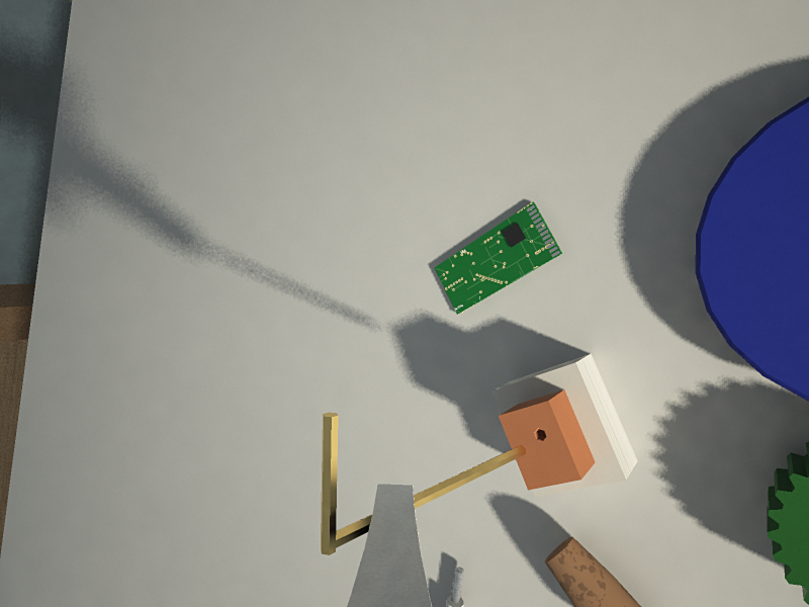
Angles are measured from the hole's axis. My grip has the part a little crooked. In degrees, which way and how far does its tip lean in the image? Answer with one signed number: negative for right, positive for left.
-8°

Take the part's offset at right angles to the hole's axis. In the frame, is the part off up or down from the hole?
down

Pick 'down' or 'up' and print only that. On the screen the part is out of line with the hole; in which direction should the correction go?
up

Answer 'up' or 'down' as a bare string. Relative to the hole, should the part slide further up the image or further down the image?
up

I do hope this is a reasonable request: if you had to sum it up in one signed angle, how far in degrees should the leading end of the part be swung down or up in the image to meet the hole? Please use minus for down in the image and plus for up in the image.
+2°

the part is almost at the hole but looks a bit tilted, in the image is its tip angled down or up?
its tip is angled down.

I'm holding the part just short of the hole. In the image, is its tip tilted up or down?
Down

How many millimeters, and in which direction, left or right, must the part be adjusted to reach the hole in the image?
2 mm, right

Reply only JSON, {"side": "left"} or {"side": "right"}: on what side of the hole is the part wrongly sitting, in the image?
{"side": "left"}
